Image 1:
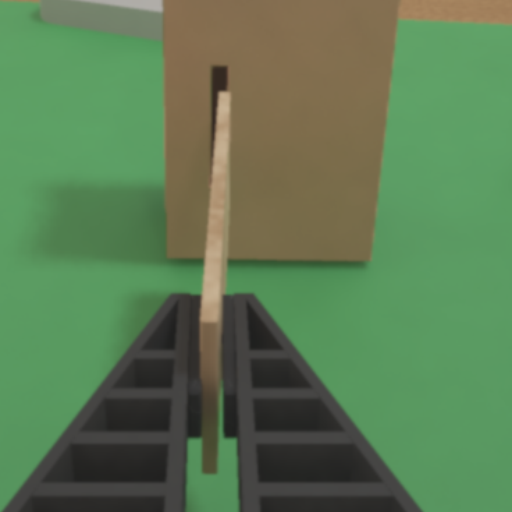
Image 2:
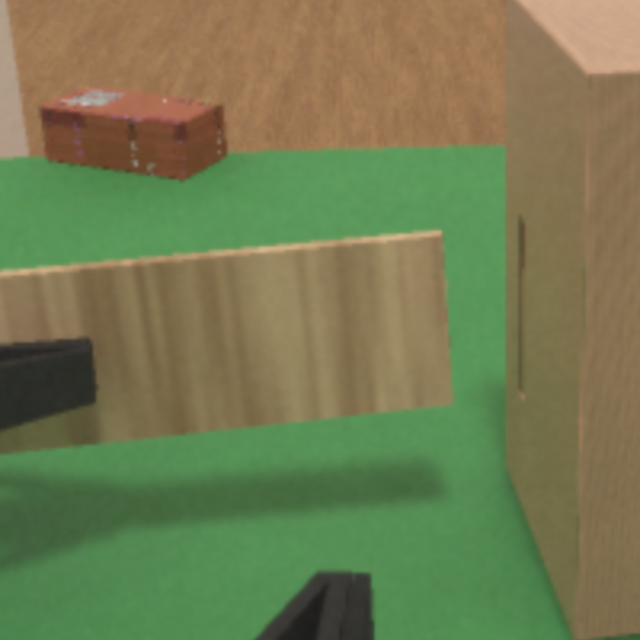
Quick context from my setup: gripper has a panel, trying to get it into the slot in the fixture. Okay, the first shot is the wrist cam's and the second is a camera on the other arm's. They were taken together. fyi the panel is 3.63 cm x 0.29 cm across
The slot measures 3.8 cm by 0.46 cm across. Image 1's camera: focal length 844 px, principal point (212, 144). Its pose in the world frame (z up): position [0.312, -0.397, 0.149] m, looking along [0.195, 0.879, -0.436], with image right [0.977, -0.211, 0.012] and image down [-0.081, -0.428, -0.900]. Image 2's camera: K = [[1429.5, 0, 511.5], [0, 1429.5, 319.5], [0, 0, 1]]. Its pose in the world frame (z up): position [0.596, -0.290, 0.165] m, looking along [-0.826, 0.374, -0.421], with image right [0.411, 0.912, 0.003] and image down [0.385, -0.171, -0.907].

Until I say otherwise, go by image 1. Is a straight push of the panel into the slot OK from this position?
Not yet. Tilt the panel's rear end 2° toward the camera, pivoting on its leading end. Shift the panel 1.5 mm left. Then push it straight in.
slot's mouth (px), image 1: (218, 128)
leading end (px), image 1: (224, 152)
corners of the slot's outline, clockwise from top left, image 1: (211, 66), (228, 66), (225, 186), (210, 186)
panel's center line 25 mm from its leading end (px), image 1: (221, 200)
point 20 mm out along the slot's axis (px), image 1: (218, 160)
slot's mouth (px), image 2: (520, 309)
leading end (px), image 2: (447, 319)
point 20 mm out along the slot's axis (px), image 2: (421, 317)
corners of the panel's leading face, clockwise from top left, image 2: (441, 230), (443, 235), (453, 404), (451, 398)
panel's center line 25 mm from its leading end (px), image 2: (319, 332)
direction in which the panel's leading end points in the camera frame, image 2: [0.99, -0.10, 0.14]
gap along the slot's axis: 15.0 mm
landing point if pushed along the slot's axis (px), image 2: (522, 313)
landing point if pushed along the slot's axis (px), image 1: (224, 129)
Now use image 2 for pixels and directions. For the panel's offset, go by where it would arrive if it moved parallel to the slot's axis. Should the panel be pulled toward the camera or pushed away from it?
pushed
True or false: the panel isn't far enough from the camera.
True
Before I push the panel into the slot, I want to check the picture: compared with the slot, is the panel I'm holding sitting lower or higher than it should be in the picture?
lower
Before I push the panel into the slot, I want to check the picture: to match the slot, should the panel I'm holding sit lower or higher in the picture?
higher
